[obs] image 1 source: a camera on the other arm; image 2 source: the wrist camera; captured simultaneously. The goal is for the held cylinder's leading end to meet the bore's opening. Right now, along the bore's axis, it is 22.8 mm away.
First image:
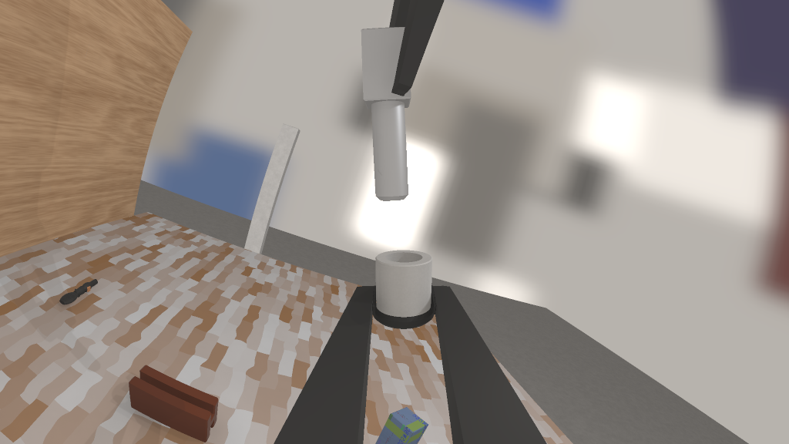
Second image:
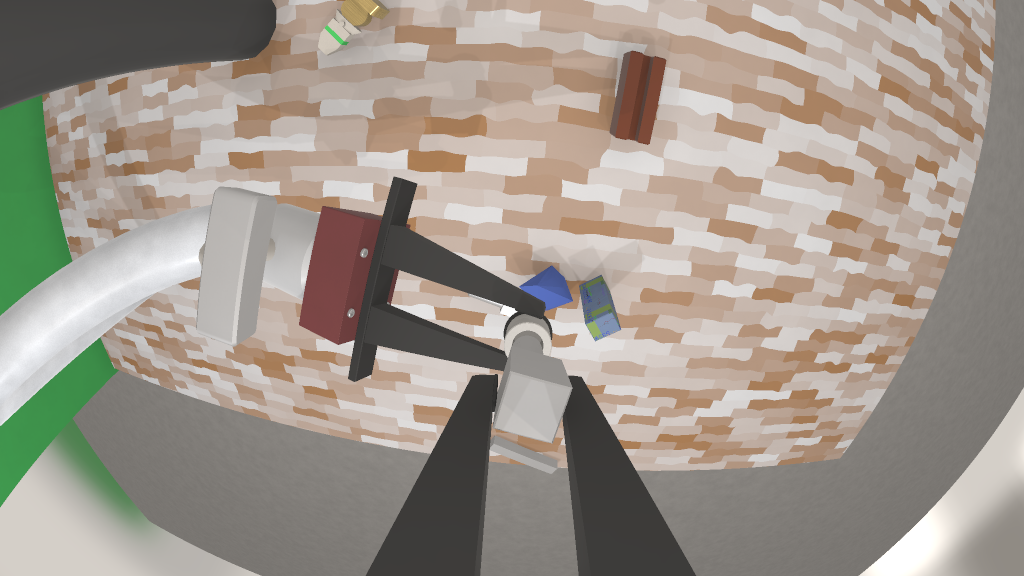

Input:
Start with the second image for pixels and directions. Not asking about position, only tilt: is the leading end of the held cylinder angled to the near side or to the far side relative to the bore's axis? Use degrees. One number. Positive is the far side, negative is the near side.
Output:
2
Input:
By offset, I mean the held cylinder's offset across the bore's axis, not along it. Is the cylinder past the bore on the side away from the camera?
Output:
No
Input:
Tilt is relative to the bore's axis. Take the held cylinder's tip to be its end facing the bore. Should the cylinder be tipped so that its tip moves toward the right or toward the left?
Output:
Its tip should move toward the right.
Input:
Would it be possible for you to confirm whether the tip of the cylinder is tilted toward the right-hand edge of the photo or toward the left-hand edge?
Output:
It is tilted toward the left-hand edge.
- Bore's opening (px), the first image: (403,257)
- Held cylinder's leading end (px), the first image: (392,199)
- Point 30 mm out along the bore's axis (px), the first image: (404,180)
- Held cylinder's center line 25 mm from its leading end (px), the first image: (389,133)
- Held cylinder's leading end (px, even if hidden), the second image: (526,349)
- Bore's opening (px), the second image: (527,345)
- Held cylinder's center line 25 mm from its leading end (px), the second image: (528,366)
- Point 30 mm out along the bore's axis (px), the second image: (527,366)
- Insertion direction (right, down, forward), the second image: [0.04, -0.13, 0.99]
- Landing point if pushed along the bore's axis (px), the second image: (527,335)
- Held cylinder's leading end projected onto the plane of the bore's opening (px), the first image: (392,258)
